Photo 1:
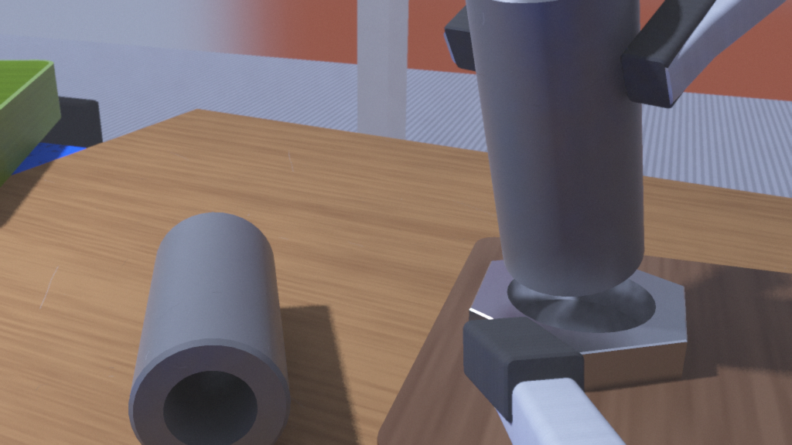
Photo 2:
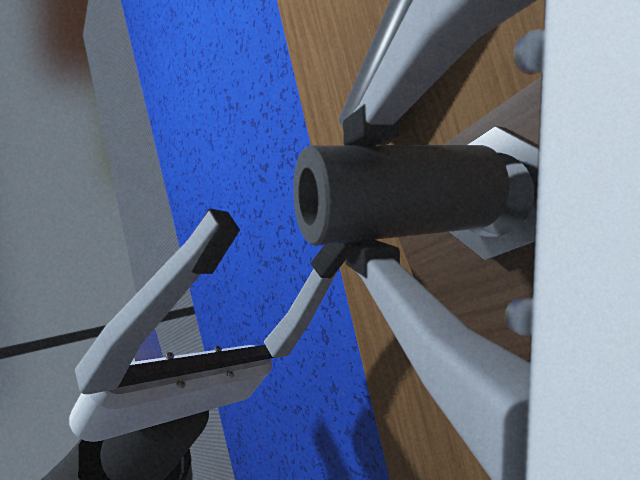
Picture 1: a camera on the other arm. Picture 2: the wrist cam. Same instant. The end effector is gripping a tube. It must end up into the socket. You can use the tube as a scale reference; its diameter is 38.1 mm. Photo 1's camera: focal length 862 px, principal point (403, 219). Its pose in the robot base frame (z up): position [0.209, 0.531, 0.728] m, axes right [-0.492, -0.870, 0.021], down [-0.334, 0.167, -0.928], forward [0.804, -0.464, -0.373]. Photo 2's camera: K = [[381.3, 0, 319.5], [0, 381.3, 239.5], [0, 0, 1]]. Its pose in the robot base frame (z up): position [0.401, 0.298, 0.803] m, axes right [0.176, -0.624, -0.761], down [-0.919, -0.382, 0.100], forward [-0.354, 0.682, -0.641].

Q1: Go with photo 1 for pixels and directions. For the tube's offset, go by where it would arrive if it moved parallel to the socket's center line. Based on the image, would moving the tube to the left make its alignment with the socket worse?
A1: Yes

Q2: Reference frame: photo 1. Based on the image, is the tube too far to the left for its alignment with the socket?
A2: Yes

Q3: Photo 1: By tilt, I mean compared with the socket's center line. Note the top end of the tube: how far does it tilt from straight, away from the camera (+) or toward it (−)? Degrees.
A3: -17°

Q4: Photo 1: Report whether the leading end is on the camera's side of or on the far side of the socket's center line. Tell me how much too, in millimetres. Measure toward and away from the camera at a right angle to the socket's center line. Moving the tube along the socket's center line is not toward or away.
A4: Far side, 1.6 mm

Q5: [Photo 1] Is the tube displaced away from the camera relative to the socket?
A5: Yes

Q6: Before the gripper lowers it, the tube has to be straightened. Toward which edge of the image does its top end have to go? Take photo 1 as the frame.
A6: Right
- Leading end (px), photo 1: (572, 249)
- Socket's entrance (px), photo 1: (580, 296)
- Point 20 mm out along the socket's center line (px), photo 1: (587, 230)
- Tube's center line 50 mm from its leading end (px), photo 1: (559, 89)
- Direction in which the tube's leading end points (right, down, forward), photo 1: [0.18, 0.79, 0.59]
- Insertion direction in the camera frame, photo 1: [-0.02, 0.93, 0.37]
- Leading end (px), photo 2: (475, 187)
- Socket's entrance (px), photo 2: (489, 195)
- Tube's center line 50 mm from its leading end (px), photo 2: (380, 192)
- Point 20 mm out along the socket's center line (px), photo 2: (468, 196)
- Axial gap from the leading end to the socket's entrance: 13.3 mm
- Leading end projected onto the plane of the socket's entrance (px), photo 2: (488, 187)
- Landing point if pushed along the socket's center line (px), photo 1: (567, 292)
